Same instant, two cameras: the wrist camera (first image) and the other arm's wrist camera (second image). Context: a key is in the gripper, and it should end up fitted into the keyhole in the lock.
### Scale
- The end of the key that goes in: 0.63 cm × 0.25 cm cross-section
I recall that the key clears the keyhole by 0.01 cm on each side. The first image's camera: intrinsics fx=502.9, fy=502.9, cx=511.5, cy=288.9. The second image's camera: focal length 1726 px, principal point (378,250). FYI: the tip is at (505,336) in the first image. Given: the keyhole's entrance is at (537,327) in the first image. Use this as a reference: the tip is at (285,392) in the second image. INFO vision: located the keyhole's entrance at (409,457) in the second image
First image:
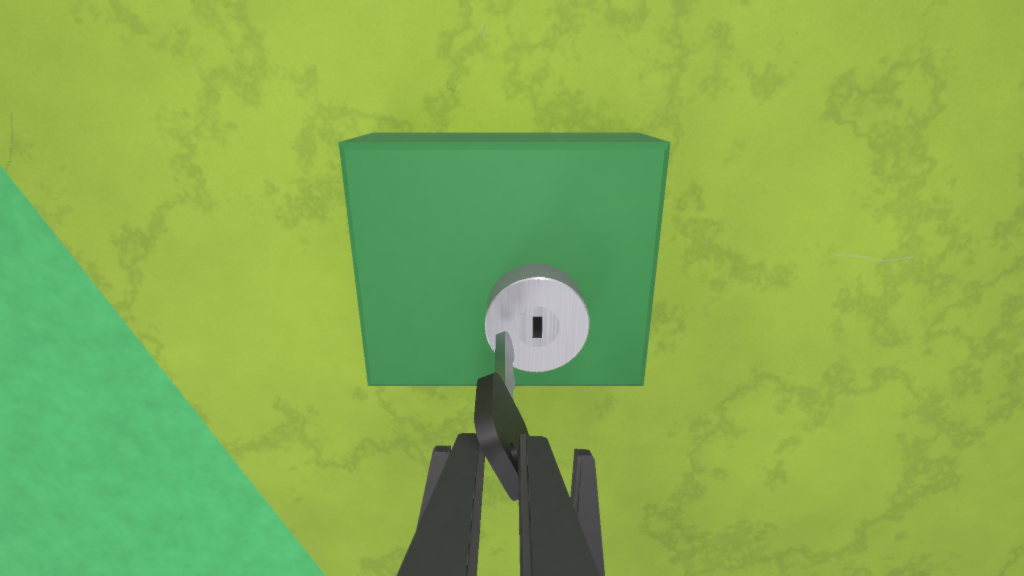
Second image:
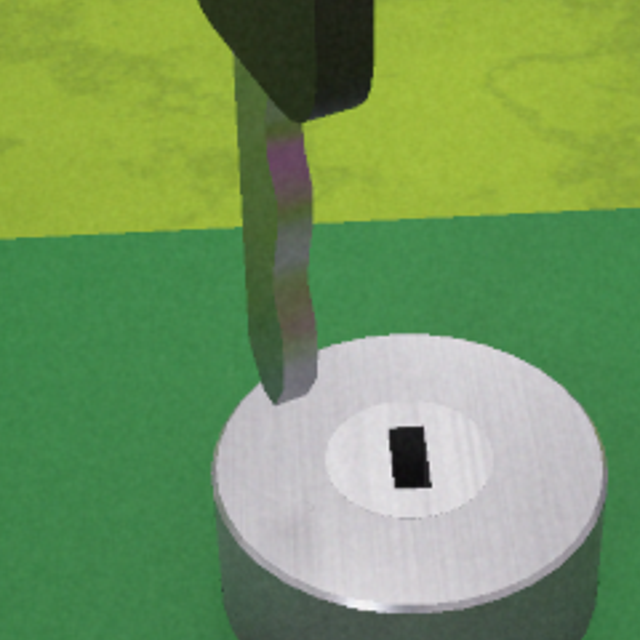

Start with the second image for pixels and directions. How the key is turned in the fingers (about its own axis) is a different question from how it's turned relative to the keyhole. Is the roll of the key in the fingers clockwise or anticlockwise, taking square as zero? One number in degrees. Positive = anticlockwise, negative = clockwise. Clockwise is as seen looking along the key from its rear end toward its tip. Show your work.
Across its tip, its midline runs from (268,398) to (301,386)
Square in the fingers, that would run from (267,392) to (302,392)
So it's rolled about 26° anticlockwise
So: 26
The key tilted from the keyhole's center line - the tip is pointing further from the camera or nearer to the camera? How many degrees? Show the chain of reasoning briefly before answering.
If it were straight, the key would be seen about 48° from end-on
It's seen about 45° from end-on
Its rear end leans 48 - 45 = 3° nearer to the camera, so its tip points further from the camera
So: further, 3°
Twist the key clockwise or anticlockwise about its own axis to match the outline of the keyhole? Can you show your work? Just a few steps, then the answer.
Across its tip, its midline runs from (268,398) to (301,386)
Matched to the keyhole, that would run from (267,393) to (302,391)
So it's rolled about 23° anticlockwise
So: clockwise
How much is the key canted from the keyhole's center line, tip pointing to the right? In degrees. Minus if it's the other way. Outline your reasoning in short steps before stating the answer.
Tip at (285,392)
30 mm back along its center line: (271,33)
If it were straight, that would be at (264,20)
The difference has a component of 7.1 px to the right
At about 16.64 px/mm, that's 7.1 / 16.64 = 0.4 mm
Its rear end leans asin(0.4 / 30) = 1° that way, so its tip points to the left
So: -1
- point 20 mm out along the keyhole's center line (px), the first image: (541,363)
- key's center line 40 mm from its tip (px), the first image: (505,440)
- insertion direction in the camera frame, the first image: [0.00, -0.36, 0.93]
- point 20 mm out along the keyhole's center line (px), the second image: (409,238)
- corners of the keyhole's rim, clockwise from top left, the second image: (387,428), (423,426), (432,488), (394,490)
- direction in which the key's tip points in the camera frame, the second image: [-0.01, 0.77, 0.64]
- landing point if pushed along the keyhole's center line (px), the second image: (288,460)
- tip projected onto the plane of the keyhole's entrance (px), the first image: (505,325)
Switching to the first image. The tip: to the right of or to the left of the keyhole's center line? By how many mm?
left, 8.8 mm
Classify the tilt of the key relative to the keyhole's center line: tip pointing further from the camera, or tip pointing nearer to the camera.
nearer
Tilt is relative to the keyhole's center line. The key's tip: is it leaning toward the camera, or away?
toward
